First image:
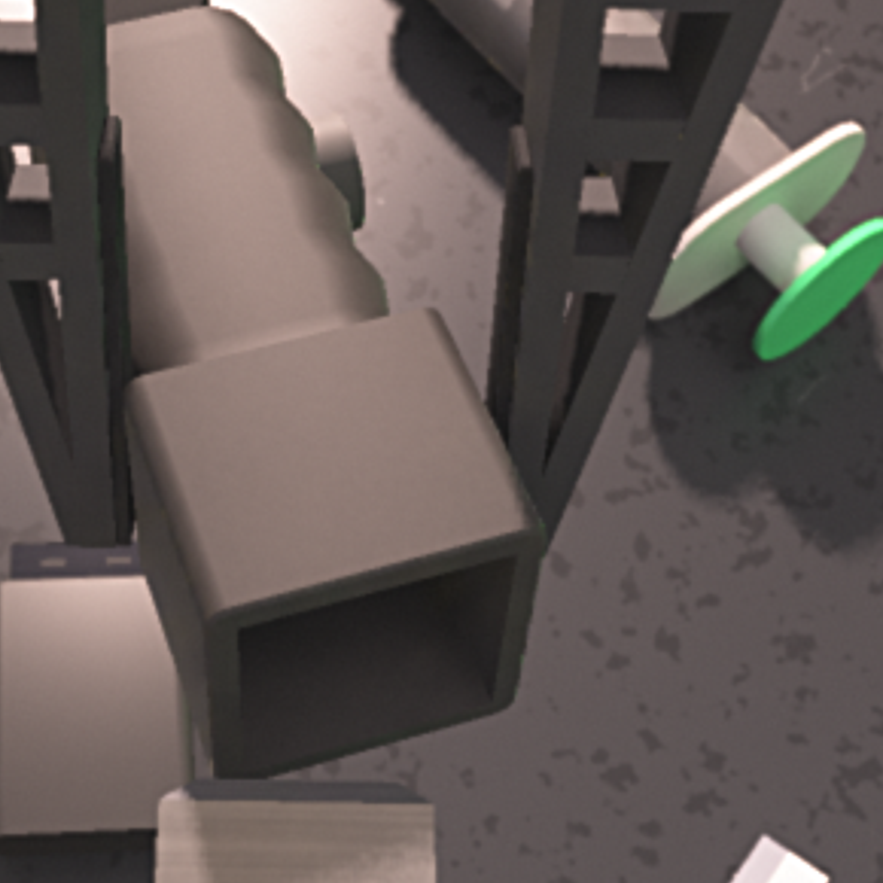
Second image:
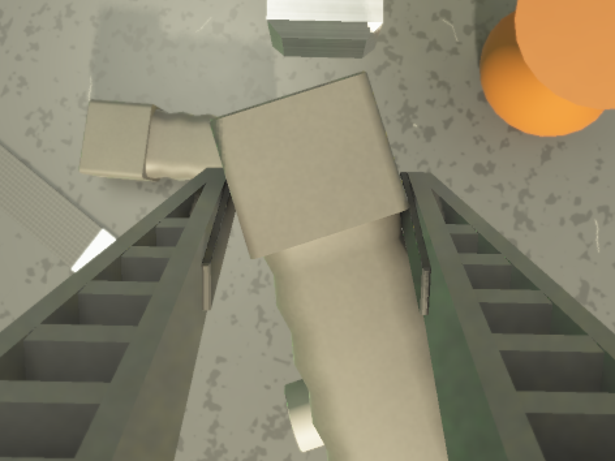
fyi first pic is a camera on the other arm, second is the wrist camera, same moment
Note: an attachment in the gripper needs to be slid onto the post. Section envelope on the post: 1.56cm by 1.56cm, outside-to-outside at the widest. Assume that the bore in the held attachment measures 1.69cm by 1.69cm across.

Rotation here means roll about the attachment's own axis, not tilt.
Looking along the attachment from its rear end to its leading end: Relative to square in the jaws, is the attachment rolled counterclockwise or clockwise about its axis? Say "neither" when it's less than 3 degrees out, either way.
neither
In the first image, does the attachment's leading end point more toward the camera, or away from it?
Toward
